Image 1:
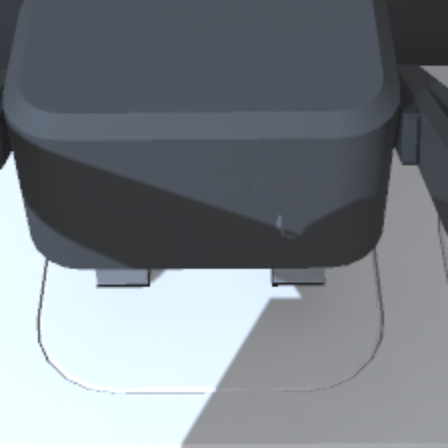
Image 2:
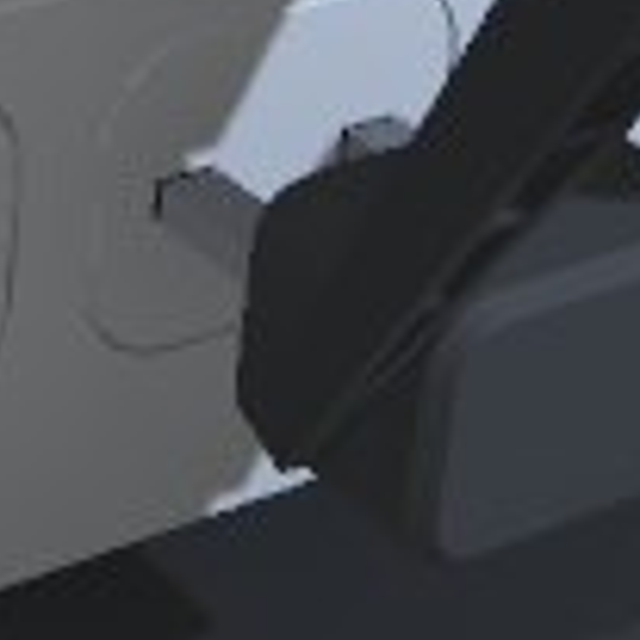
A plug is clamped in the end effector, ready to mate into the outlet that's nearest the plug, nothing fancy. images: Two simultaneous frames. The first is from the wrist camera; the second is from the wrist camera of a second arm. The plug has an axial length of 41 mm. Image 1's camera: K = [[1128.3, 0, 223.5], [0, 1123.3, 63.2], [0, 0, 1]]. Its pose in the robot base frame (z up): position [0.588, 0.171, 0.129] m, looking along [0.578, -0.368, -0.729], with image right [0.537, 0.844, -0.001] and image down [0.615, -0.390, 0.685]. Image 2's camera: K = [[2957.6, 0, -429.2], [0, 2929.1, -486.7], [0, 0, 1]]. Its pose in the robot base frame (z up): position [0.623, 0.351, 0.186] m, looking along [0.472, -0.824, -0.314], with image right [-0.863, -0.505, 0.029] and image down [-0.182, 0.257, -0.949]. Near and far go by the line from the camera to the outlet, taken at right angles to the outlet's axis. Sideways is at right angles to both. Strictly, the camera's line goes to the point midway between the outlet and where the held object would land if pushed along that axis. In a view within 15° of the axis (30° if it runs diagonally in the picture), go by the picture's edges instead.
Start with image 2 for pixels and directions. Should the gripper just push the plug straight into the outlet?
Yes. It's lined up and straight, so guide it straight in.
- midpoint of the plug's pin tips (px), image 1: [210, 272]
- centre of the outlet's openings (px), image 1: [210, 272]
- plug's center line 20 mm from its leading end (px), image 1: [206, 168]
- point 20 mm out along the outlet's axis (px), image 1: [206, 167]
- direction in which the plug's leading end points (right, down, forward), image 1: [0.01, 0.73, 0.69]
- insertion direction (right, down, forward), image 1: [0.01, 0.73, 0.68]
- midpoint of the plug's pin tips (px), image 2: [277, 165]
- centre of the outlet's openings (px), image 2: [276, 166]
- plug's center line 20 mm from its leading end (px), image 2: [430, 272]
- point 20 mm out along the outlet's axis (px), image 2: [428, 274]
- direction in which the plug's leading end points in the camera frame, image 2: [-0.47, -0.29, 0.83]
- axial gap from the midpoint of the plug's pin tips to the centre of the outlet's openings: 0.2 mm
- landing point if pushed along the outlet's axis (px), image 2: [276, 164]
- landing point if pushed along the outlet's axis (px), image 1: [210, 273]
